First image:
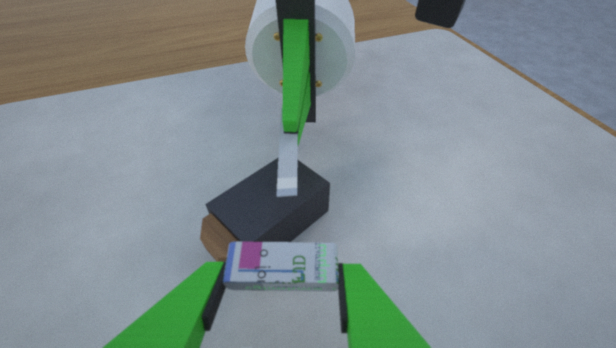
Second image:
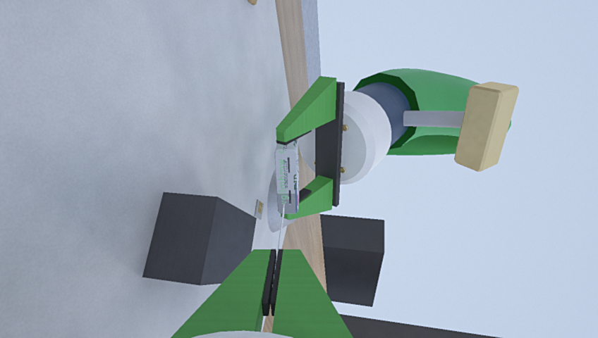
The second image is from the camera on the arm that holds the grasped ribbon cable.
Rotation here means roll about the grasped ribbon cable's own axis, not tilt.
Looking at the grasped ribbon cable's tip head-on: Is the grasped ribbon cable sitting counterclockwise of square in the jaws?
Yes
